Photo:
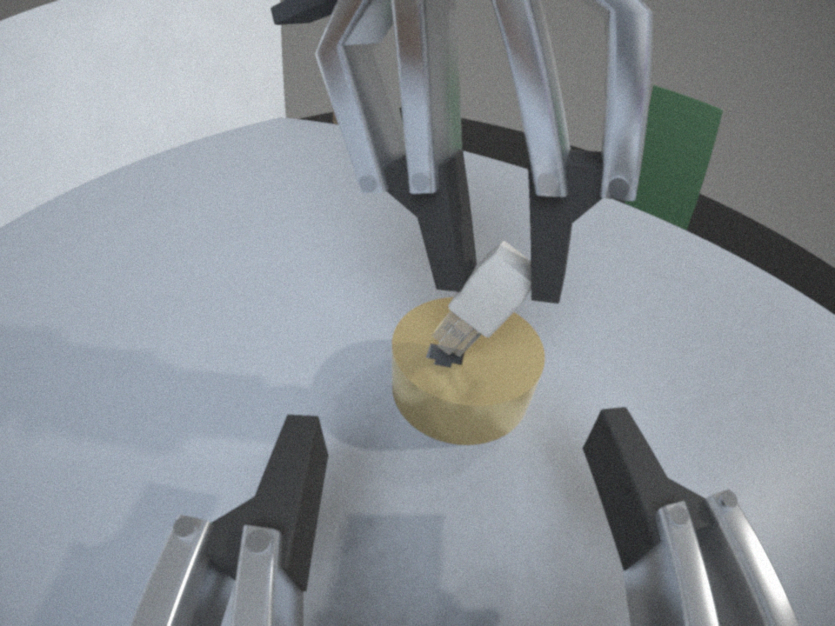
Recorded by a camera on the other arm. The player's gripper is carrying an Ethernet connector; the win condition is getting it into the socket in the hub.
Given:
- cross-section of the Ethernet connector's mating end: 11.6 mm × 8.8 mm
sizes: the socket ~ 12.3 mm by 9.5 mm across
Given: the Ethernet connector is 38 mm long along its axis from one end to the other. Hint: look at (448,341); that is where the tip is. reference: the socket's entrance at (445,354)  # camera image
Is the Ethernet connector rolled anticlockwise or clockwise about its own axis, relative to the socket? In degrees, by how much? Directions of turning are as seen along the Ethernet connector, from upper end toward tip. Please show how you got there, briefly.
Across its tip, its midline runs from (434,330) to (462,351)
Matched to the socket, that would run from (433,332) to (463,349)
So it's rolled about 10° clockwise
Answer: Clockwise, 10 deg
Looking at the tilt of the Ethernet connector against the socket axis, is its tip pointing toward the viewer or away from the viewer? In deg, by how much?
Away, 3 deg
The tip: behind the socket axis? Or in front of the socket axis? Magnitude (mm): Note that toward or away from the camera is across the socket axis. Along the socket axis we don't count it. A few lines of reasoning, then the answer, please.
Tip at (448,341), socket at (445,354)
Gap along the axis ≈ 5.1 mm
Pushed straight in, it lands at (447,352)
Its miss has a component of 2.0 px away from the viewer
Scale that way ≈ 2.07 px/mm
Offset = 2.0 / 2.07 = 1.0 mm
Answer: Behind, 1.0 mm
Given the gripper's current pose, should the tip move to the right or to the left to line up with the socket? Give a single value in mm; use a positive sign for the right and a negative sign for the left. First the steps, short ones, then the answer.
Tip at (448,341), socket at (445,354)
Gap along the axis ≈ 5.1 mm
Pushed straight in, it lands at (447,352)
Its miss has a component of 1.0 px to the right
Scale that way ≈ 2.93 px/mm
Offset = 1.0 / 2.93 = 0.3 mm
Answer: -0.3
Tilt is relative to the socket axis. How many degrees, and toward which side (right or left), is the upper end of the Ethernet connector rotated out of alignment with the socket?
25° to the right
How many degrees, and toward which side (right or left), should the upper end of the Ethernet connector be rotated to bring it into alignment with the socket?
25° to the left
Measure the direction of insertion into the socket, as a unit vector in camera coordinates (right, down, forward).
[-0.03, 0.77, 0.63]
